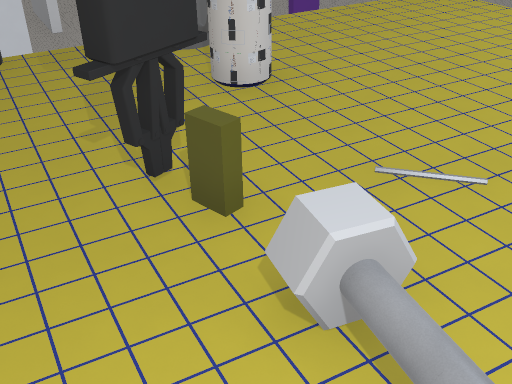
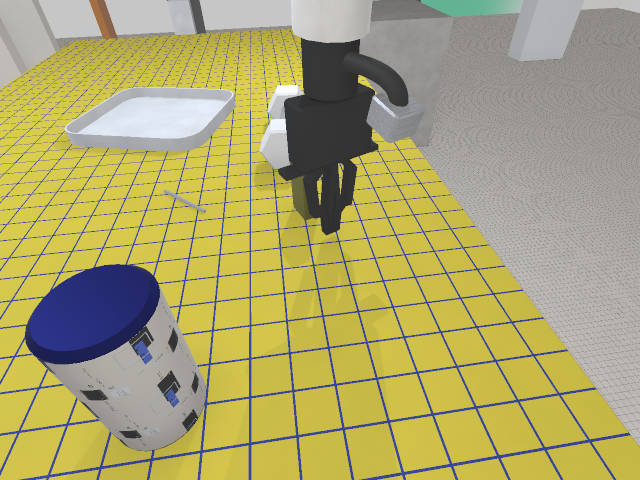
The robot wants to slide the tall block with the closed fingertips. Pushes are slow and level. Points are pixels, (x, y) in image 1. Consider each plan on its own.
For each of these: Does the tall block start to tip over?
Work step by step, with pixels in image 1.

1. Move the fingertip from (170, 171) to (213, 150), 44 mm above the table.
Center of mass: (214, 161)
The push is 44 mm up, and the edge of the base is 9 mm past the center of mass.
Tipping takes table friction over about 0.2, and most tables have more.
Answer: Yes.

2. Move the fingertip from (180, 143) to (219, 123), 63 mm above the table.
Center of mass: (214, 161)
The push is 63 mm up, and the edge of the base is 10 mm past the center of mass.
Tipping takes table friction over about 0.2, and most tables have more.
Answer: Yes.

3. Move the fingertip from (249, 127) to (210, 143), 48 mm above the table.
Center of mass: (214, 161)
The push is 48 mm up, and the edge of the base is 9 mm past the center of mass.
Tipping takes table friction over about 0.2, and most tables have more.
Answer: Yes.
